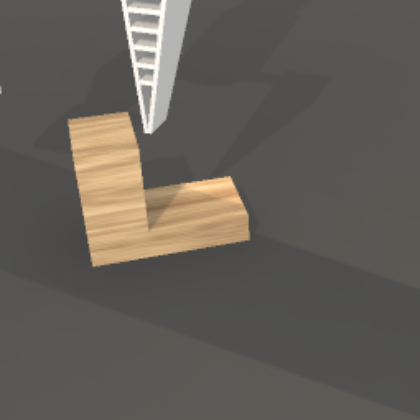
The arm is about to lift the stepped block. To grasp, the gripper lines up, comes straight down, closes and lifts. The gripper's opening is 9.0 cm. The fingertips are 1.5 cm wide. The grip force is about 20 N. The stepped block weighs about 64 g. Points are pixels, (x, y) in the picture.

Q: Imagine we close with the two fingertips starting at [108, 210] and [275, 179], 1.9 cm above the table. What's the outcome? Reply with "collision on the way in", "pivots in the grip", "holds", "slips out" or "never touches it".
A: collision on the way in
